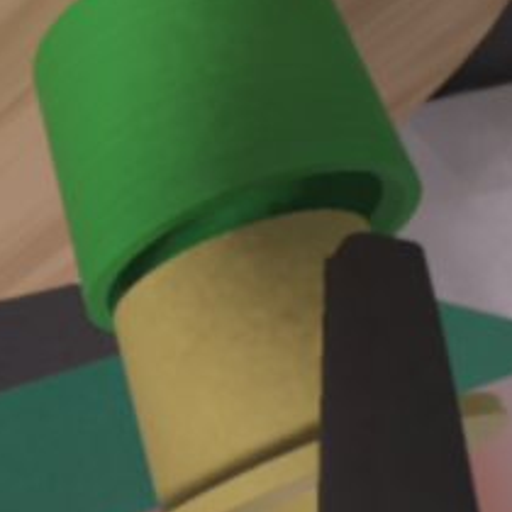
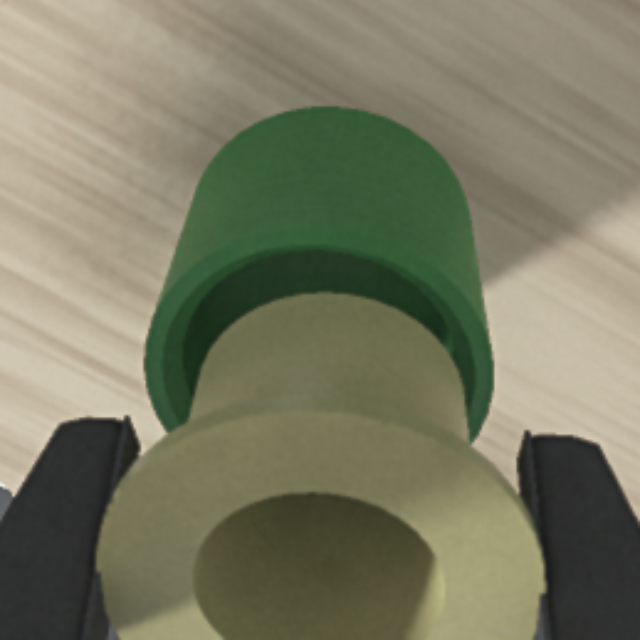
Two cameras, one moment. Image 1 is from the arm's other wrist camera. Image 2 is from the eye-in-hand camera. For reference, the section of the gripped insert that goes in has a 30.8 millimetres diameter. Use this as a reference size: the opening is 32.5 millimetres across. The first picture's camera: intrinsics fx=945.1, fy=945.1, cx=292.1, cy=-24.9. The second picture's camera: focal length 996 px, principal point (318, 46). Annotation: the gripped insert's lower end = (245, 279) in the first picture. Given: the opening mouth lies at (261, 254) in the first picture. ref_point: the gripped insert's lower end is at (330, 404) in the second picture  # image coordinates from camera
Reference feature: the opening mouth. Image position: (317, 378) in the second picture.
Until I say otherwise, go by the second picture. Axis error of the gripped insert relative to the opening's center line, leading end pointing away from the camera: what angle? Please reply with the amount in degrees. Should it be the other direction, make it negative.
0

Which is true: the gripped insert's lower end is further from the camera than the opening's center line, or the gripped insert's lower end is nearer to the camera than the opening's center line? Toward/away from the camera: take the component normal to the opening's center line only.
Further

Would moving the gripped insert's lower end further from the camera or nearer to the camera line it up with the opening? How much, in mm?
Nearer, 2 mm

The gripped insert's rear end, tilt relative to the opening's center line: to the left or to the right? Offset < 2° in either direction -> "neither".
neither
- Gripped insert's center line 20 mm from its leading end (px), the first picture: (307, 459)
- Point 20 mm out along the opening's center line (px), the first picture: (324, 430)
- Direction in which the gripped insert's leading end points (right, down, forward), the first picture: [-0.34, -0.75, 0.56]
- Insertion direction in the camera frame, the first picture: [-0.34, -0.75, 0.56]
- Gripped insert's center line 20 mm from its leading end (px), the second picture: (320, 550)
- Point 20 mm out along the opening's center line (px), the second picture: (305, 517)
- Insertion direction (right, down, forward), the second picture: [0.06, -0.37, 0.93]
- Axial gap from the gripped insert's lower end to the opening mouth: 2 mm
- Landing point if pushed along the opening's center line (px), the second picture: (330, 393)
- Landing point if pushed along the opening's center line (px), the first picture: (240, 264)
